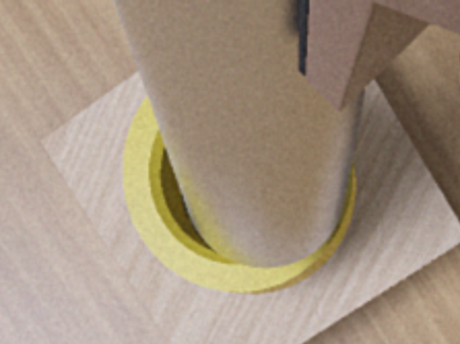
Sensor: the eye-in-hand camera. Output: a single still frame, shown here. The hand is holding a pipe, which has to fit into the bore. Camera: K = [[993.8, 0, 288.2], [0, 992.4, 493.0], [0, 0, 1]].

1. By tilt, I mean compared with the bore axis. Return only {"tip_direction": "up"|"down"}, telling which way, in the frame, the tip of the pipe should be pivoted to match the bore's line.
{"tip_direction": "up"}
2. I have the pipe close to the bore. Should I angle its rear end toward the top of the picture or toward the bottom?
Bottom
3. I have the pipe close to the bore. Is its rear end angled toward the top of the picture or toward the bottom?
Top
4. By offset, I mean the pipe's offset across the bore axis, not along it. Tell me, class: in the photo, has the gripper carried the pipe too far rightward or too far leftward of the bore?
It has carried it too far rightward.
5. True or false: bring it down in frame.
False
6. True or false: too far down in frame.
True
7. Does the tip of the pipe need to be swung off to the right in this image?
Yes.
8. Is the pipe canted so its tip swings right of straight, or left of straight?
Left
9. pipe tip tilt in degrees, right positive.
-5
